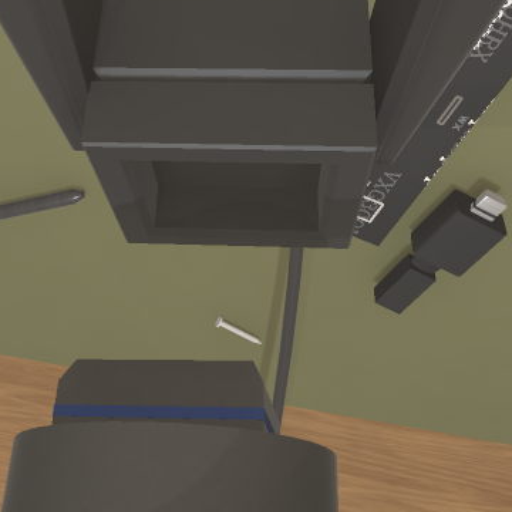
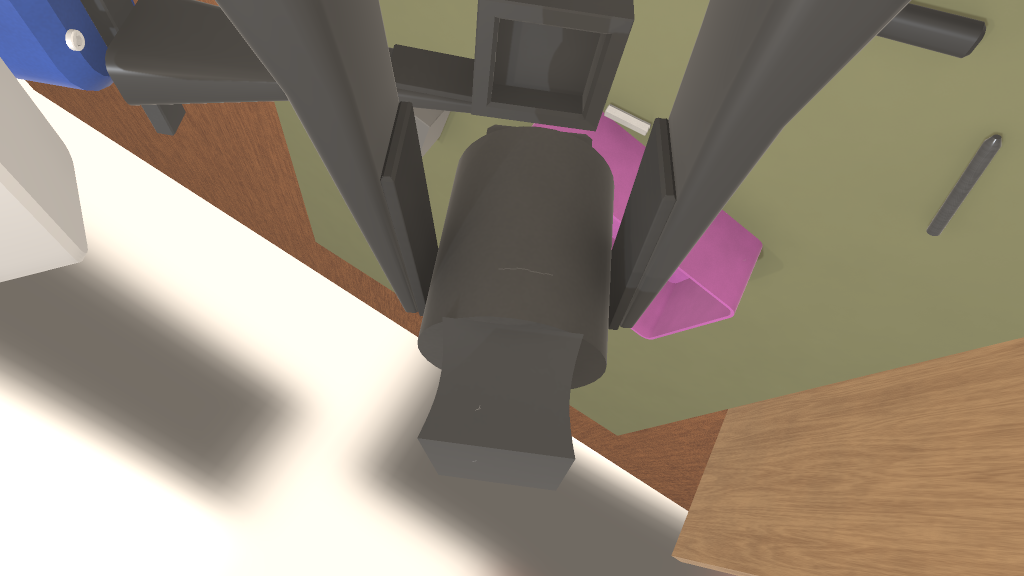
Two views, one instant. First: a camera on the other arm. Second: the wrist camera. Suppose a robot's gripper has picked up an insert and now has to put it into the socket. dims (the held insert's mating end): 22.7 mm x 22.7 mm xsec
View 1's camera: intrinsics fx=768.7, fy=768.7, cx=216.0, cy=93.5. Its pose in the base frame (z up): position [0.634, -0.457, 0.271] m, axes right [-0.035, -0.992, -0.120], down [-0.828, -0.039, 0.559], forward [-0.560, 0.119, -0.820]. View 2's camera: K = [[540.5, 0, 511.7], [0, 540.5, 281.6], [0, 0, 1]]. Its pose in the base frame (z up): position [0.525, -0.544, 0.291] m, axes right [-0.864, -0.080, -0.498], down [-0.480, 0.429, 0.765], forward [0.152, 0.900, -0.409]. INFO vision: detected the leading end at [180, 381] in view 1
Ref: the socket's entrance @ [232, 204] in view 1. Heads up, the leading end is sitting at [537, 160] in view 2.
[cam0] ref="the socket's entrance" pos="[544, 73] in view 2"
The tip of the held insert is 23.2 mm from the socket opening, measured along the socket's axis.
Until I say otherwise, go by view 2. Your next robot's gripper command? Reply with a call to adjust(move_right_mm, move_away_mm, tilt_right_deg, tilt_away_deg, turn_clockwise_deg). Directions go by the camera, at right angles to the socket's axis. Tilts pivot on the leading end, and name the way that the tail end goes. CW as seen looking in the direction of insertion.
adjust(0.2, -5.6, 3, 1, 5)

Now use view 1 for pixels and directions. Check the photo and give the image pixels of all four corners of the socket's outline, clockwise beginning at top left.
[128, 163], [330, 167], [318, 237], [153, 233]

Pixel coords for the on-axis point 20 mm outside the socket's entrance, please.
[226, 355]

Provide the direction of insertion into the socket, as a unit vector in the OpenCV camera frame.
[0.05, -0.86, 0.50]

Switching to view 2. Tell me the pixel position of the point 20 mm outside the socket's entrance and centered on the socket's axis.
[540, 133]

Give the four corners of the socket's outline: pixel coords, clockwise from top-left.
[498, 21], [606, 37], [582, 116], [490, 104]

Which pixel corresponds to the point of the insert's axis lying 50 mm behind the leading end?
[511, 358]

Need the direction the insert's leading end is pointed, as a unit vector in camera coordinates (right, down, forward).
[0.12, -0.87, 0.48]

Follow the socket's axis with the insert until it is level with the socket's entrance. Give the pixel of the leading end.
[542, 91]

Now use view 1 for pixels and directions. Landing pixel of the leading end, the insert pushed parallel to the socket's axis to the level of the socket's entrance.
[192, 204]

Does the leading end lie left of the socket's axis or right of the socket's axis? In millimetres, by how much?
left, 5.5 mm
